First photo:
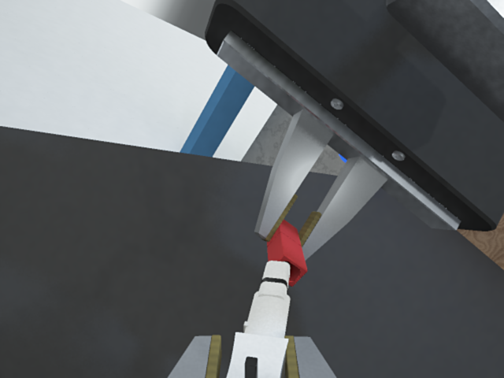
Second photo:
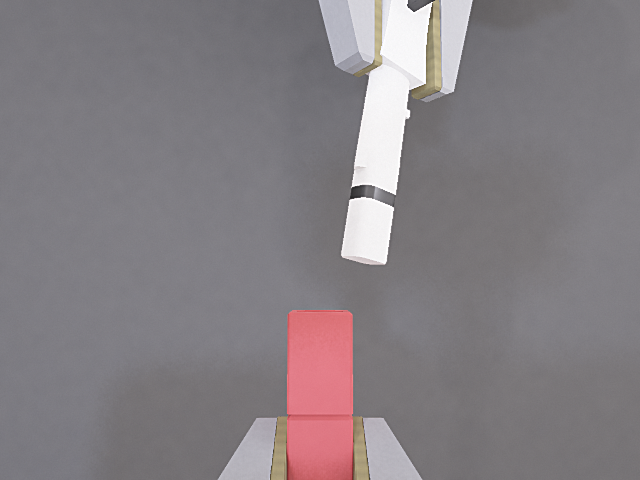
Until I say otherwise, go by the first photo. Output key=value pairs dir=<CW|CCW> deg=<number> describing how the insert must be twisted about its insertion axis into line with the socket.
dir=CW deg=37
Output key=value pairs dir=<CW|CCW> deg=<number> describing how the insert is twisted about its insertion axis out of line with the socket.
dir=CCW deg=37
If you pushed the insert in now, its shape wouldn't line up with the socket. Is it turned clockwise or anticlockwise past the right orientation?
It's turned anticlockwise past it.
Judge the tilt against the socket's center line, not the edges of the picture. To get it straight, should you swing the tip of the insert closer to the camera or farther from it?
closer
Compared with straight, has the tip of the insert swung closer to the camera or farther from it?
farther
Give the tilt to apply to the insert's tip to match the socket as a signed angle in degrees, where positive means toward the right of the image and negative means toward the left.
-9°
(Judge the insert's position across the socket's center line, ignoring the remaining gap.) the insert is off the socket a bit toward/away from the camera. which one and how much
toward, 7.5 mm
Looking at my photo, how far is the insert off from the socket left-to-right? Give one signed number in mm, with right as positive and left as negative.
-3.3 mm
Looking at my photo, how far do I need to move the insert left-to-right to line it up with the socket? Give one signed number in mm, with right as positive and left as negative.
+3.3 mm
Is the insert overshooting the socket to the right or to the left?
left
